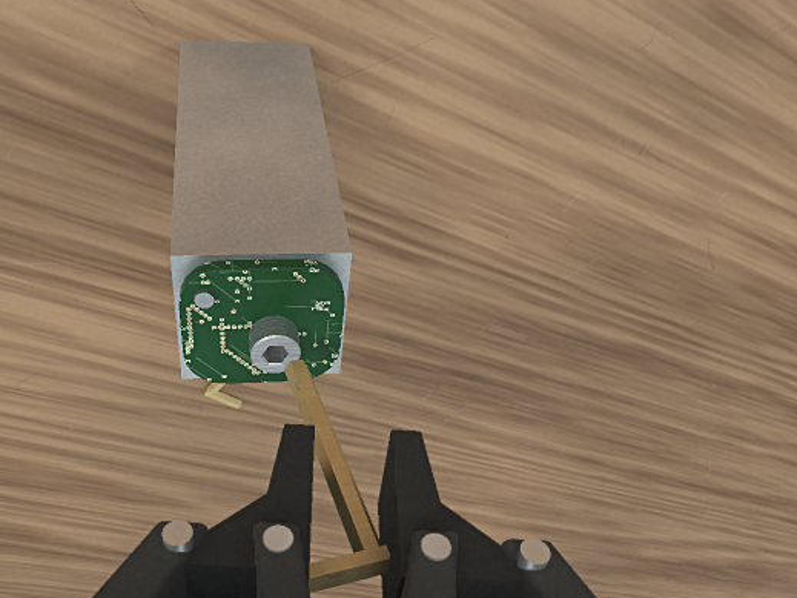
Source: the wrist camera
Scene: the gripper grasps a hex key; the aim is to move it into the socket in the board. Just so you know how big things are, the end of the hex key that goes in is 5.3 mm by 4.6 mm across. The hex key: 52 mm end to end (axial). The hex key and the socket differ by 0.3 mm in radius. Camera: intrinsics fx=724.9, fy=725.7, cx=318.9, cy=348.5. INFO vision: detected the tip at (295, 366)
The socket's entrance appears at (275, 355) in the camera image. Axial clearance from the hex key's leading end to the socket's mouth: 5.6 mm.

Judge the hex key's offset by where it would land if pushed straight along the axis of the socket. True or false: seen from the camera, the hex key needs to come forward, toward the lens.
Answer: False
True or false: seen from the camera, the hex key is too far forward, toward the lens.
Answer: True
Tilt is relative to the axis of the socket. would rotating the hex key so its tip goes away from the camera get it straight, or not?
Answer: yes
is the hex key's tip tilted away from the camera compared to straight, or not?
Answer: no
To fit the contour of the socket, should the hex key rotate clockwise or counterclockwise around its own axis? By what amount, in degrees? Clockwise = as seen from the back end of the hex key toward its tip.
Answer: 0°
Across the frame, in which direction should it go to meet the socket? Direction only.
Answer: left
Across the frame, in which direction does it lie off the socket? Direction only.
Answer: right
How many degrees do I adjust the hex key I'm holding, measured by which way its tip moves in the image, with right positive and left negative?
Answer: 10°
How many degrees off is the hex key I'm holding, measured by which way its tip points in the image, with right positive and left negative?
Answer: -10°
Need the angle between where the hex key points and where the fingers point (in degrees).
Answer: 18°
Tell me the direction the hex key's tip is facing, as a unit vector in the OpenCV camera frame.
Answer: [-0.29, -0.66, 0.69]
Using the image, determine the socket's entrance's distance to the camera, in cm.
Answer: 16.3 cm
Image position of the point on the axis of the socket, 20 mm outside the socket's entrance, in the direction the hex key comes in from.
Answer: (282, 420)
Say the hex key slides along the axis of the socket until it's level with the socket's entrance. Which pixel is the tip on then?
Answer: (293, 349)
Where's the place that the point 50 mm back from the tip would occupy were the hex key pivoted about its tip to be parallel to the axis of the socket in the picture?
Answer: (321, 569)
